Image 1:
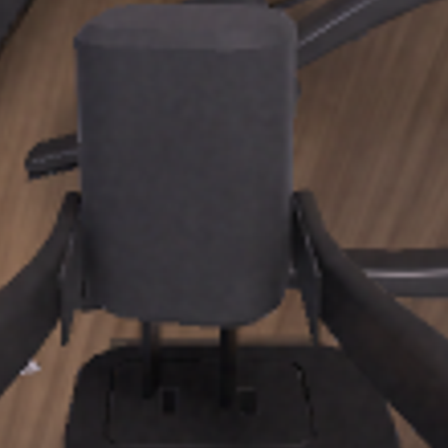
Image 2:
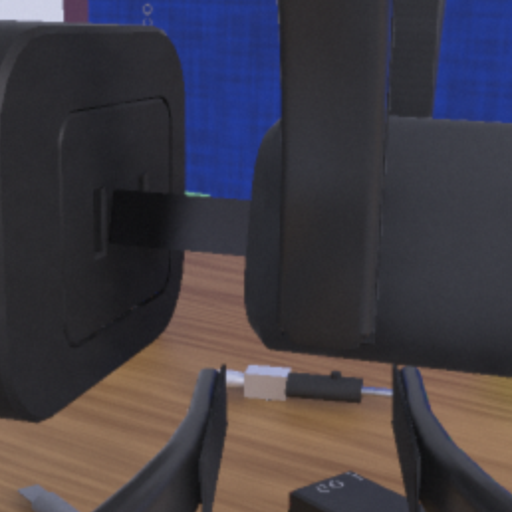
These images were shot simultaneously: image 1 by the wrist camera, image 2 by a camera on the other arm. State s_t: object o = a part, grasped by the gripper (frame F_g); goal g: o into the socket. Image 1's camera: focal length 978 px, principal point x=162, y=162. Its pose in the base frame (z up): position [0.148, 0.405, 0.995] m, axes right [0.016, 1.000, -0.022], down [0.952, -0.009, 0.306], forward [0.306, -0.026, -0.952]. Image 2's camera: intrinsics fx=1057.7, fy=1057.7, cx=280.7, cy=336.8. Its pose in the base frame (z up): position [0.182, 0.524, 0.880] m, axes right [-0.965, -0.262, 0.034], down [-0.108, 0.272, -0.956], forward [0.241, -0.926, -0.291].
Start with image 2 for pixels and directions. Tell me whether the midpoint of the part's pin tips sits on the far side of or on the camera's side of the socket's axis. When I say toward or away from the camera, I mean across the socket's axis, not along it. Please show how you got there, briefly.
Image 2: tip at x=133, y=219, socket at x=122, y=214
Image 1: tip at x=190, y=395, socket at x=208, y=399
Let g be the gap along the axis, d the offset away from image 2's camera, and s the offset downward in image 2
s ≈ 0.5 mm
In image 2 it looks 1.3 mm out along the axis: 0.92 g + 0.39 d = 1.3
In image 1 it looks -2.9 mm across the axis (right is positive): -0.98 d + 0.18 s = -2.9
Solving: g = 0.1 mm, d = 3.1 mm
Answer: far side
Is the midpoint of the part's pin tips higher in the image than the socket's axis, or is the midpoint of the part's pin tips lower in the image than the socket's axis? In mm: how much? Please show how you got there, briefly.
Tip at x=133, y=219, socket at x=122, y=214
Gap along the axis ≈ 0.2 mm
Pushed straight in, it lands at x=132, y=219
Its miss has a component of 4.5 px down in the image
Scale that way ≈ 8.36 px/mm
Offset = 4.5 / 8.36 = 0.5 mm
Answer: lower, 0.5 mm
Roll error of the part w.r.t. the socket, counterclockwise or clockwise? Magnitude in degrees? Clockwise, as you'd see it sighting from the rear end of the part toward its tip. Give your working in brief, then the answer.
Across its tip, its midline runs from x=131, y=245 to x=135, y=193
Matched to the socket, that would run from x=133, y=244 to x=133, y=193
So it's rolled about 13° clockwise
Answer: clockwise, 13°
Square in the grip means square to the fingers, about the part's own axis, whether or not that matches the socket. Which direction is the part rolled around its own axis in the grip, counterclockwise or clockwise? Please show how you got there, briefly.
Across its tip, its midline runs from x=131, y=245 to x=135, y=193
Square in the fingers, that would run from x=133, y=244 to x=133, y=193
So it's rolled about 13° clockwise
Answer: clockwise
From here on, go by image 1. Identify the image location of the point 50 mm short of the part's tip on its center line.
x=187, y=93
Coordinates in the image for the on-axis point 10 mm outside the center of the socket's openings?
x=208, y=343
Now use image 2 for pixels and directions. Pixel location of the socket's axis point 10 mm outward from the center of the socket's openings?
x=202, y=220
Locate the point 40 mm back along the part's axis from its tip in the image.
x=464, y=248
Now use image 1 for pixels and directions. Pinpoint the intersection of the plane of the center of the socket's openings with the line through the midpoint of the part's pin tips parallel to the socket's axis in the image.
x=190, y=395
